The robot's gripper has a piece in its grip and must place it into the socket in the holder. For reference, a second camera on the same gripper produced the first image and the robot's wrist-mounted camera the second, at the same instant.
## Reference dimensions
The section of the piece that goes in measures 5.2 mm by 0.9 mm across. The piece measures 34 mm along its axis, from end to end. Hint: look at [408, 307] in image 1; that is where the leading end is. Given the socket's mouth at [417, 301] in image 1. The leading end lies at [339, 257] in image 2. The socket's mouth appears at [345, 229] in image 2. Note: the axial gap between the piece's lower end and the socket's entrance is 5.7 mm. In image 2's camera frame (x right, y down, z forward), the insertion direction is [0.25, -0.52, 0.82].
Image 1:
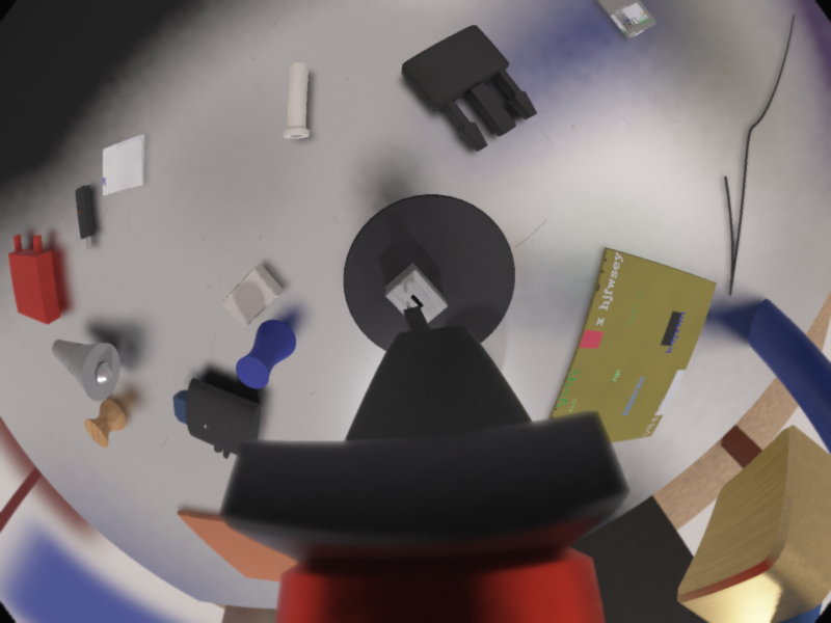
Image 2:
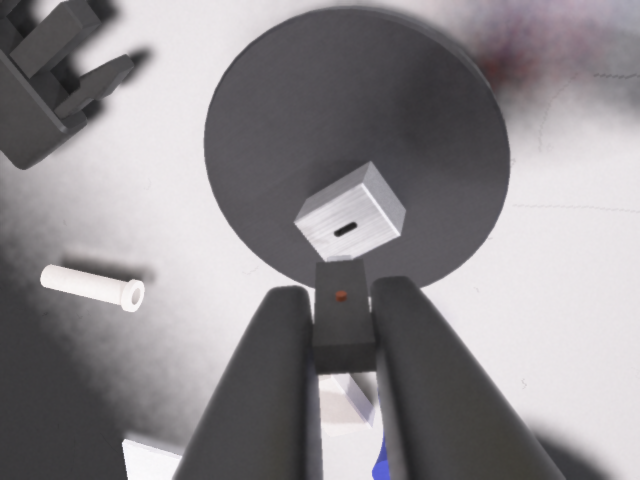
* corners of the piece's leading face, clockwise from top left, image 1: [406, 301], [408, 301], [411, 313], [408, 314]
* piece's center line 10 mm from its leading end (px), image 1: [415, 324]
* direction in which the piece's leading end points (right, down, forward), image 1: [-0.24, -0.53, 0.81]
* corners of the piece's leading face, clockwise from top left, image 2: [327, 256], [352, 254], [352, 258], [327, 260]
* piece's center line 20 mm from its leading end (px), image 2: [342, 307]
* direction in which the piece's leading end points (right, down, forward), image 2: [0.03, -0.40, 0.92]
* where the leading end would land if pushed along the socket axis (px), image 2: [345, 242]
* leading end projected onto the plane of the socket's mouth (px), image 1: [407, 302]
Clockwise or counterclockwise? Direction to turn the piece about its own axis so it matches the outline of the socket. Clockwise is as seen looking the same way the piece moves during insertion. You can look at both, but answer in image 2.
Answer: counterclockwise
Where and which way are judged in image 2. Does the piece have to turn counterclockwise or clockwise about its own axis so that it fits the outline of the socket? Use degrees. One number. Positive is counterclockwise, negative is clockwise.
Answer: +31
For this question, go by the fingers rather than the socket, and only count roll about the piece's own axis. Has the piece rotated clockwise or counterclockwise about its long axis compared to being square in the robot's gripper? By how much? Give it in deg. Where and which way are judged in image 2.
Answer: 0°
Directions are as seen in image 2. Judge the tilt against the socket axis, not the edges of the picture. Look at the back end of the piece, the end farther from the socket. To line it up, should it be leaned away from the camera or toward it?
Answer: Away
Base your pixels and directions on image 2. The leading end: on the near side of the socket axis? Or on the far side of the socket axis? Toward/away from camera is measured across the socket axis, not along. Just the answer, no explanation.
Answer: far side
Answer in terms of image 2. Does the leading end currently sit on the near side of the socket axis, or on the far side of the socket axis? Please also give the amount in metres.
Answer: 0.0031 m to the far side
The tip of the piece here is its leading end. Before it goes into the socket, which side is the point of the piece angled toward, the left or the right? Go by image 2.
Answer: It's angled toward the left.
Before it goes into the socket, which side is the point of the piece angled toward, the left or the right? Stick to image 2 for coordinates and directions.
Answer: It's angled toward the left.
